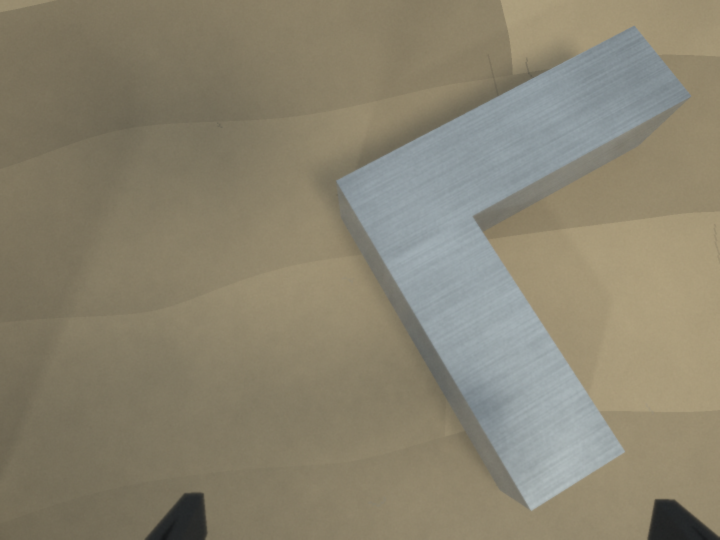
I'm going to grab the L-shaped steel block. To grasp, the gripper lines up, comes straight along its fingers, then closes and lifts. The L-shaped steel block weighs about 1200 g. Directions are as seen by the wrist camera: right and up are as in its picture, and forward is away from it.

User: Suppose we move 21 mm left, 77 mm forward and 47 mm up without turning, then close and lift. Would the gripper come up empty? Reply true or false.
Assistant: true

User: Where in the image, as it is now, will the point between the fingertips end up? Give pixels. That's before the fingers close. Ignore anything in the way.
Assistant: (325, 245)

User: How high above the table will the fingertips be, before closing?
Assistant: 14 mm

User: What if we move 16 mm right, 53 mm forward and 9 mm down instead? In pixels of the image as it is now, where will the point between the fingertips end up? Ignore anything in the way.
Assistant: (461, 455)
